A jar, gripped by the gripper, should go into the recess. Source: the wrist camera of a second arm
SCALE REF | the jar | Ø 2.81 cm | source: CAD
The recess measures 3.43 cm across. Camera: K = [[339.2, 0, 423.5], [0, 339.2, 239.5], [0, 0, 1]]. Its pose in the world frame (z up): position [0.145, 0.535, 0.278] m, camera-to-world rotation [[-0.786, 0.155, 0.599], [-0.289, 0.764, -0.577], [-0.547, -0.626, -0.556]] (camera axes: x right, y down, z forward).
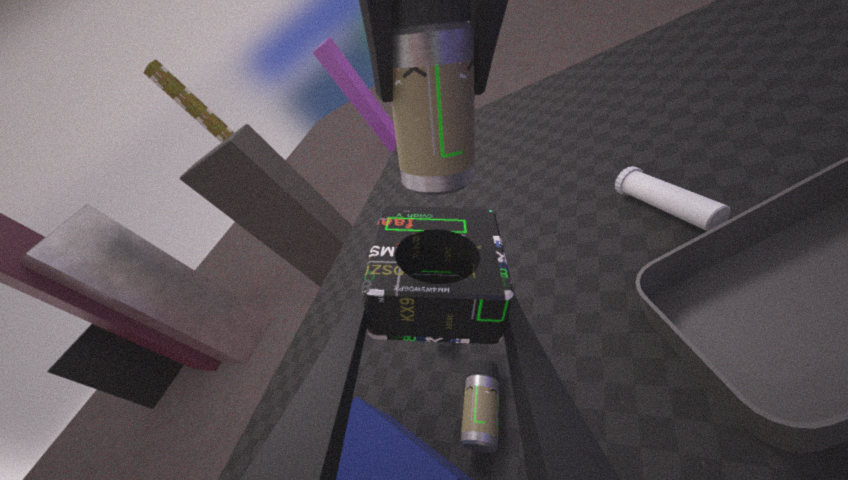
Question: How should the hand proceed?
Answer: Swing the jar's tail end 6.5 degrees to the right and 6.2 degrees toward the viewer, pivoting on its leading end. Move the jar 0.0123 m toward the viewer. Then guide it straight in.
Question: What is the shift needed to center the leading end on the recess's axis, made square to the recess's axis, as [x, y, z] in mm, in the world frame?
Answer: [-5.0, 11.3, 0.6]
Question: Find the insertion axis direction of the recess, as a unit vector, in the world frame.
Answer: [0.50, 0.26, -0.82]
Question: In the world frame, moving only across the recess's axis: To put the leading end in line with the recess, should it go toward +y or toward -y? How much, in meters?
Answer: +y, 0.0113 m
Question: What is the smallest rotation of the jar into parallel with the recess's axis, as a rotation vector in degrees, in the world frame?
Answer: [-3, -8, -4]
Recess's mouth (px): [437, 253]
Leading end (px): [438, 182]
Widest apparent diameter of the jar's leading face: 62 px
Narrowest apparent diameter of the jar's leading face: 23 px
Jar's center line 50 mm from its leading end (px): [427, 31]
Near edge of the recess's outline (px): [436, 284]
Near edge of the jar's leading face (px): [437, 194]
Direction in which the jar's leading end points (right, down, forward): [0.09, 0.85, 0.51]
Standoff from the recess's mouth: 0.0257 m
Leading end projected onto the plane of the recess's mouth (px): [435, 235]
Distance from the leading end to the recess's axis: 0.0124 m
